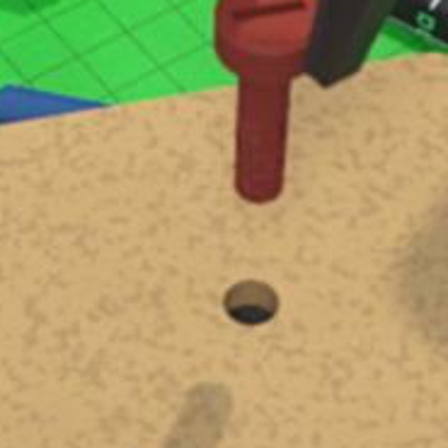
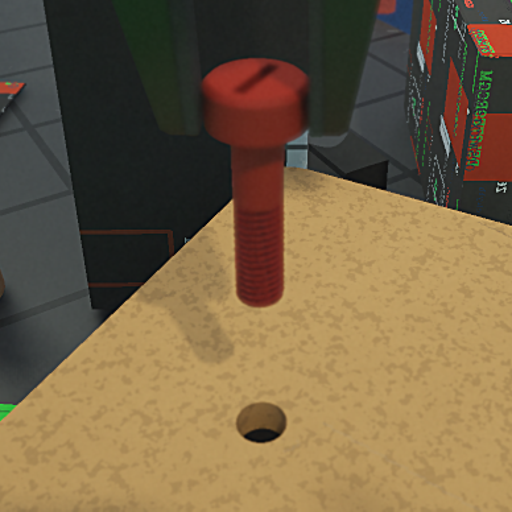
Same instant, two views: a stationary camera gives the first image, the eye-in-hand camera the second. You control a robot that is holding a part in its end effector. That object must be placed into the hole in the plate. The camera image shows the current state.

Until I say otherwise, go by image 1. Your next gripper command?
It's lined up and straight, so push it straight in.
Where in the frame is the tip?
x=258, y=185
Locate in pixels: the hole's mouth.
x=251, y=302
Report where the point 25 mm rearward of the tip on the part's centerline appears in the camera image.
x=267, y=37
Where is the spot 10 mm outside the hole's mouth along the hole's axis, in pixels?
x=253, y=255
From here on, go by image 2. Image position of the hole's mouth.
x=261, y=422
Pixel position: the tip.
x=260, y=292
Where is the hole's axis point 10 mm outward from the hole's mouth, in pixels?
x=260, y=370
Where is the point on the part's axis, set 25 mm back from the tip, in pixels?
x=257, y=113
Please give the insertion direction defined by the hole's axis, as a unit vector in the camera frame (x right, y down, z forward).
[-0.02, 0.86, 0.50]
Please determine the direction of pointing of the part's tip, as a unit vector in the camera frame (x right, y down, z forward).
[-0.01, 0.86, 0.50]
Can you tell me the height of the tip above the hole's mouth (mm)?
23.4 mm
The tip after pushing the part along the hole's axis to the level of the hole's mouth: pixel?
x=262, y=423
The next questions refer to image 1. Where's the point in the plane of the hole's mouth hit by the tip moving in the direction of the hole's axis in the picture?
x=251, y=301
